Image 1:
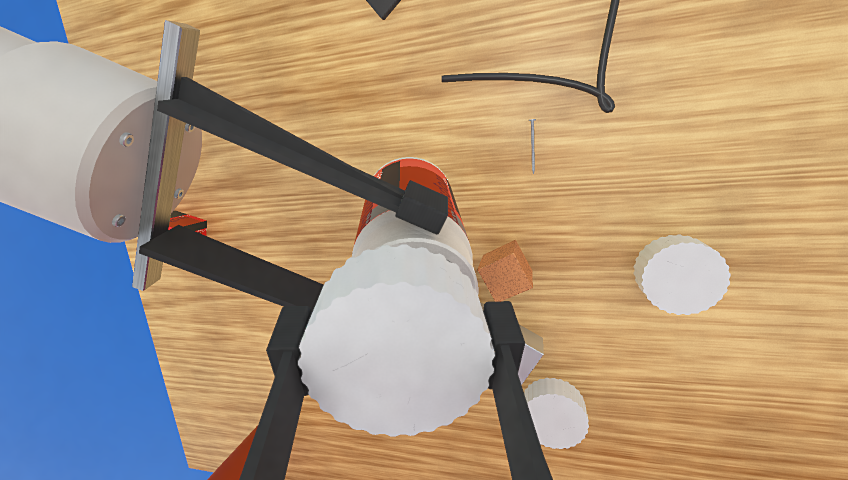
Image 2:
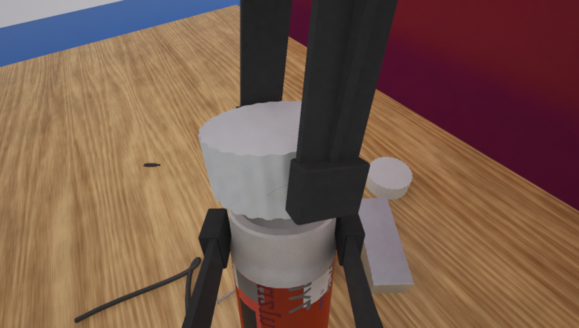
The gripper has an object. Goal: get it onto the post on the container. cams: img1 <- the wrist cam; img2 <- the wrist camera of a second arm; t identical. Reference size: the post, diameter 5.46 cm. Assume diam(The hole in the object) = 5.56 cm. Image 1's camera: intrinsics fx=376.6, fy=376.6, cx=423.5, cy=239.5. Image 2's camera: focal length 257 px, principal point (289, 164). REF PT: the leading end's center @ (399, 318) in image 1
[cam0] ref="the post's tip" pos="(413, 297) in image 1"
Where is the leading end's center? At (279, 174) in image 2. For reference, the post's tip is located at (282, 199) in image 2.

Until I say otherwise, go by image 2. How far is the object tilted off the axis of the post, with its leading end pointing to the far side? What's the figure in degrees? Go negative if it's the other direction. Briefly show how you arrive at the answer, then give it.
Leading end at (279, 174)
20 mm back along its center line: (276, 133)
If it were straight, that would be at (278, 133)
The difference has a component of 0.7 px to the near side
At about 0.83 px/mm, that's 0.7 / 0.83 = 0.8 mm
Its rear end leans asin(0.8 / 20) = 2° that way, so its leading end points to the far side
Final answer: +2
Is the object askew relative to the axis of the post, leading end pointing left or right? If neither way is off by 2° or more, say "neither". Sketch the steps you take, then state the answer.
Leading end at (279, 174)
20 mm back along its center line: (276, 133)
If it were straight, that would be at (278, 133)
The difference has a component of 2.8 px left
At about 2.41 px/mm, that's 2.8 / 2.41 = 1.2 mm
Its rear end leans asin(1.2 / 20) = 3° that way, so its leading end points right
Final answer: Right
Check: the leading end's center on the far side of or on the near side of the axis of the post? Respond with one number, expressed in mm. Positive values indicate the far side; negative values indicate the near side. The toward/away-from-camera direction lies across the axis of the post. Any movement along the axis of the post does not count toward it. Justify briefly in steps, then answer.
Image 2: leading end at (279, 174), post at (282, 199)
Image 1: leading end at (399, 318), post at (413, 297)
Let g be the gap along the axis, d the offset away from image 2's camera, and s the offset to the right in image 2
s ≈ -1.2 mm
In image 2 it looks 11.1 mm out along the axis: 0.82 g + 0.57 d = 11.1
In image 1 it looks -5.6 mm across the axis (right is positive): 0.92 d - 0.4 s = -5.6
Solving: g = 18.1 mm, d = -6.6 mm
Final answer: -6.6
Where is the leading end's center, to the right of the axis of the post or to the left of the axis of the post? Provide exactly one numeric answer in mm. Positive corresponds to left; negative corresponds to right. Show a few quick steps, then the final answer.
Leading end at (279, 174), post at (282, 199)
Gap along the axis ≈ 18.0 mm
Pushed straight on, it lands at (280, 207)
Its miss has a component of 2.4 px left
Scale that way ≈ 2.02 px/mm
Offset = 2.4 / 2.02 = 1.2 mm
Final answer: +1.2
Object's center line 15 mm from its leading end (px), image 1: (398, 345)
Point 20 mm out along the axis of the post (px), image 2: (282, 164)
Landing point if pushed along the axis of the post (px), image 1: (399, 290)
